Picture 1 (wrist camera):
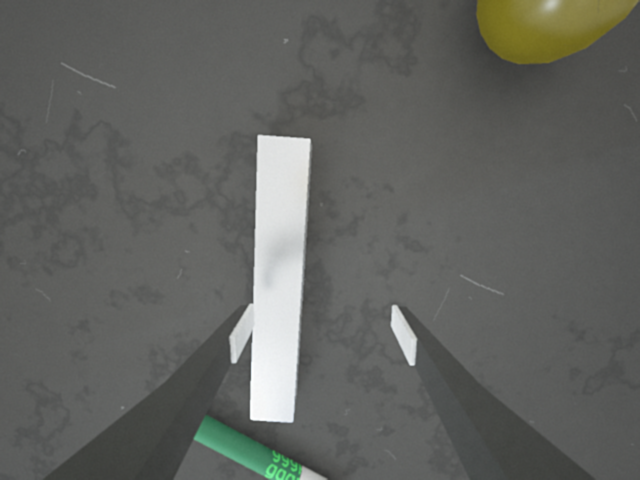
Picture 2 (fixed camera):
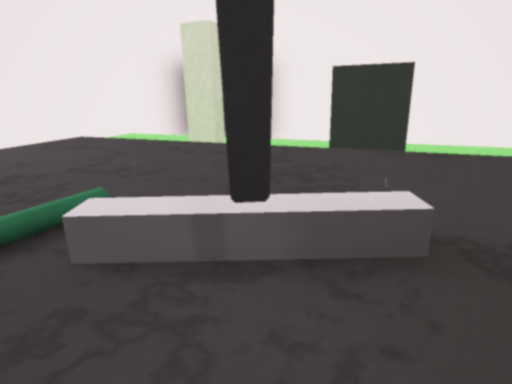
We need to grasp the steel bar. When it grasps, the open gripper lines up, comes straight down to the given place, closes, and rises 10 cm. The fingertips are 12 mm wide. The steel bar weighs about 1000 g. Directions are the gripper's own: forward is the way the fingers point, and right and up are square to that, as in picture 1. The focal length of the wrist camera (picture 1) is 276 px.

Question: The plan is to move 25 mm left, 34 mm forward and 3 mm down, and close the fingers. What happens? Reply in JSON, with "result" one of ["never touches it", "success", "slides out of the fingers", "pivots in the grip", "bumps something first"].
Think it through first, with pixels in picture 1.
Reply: Open fingertips: (229, 294) and (339, 295)
Their height above the table: 15 mm
Way in: clear.
The fingers overlap it by 10 mm from their tips.
Width at the pads: 28 mm
Once gripped, the pads press on it head-on.
Weight: about 1000 g
Center of mass: (280, 286), 5 mm horizontally from the middle of where it's gripped
The pads can hold that.
Answer: {"result": "success"}

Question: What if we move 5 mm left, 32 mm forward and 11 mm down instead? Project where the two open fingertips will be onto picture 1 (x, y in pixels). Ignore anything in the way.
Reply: (259, 307) and (370, 308)

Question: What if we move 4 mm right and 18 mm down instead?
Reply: (264, 346) and (398, 348)
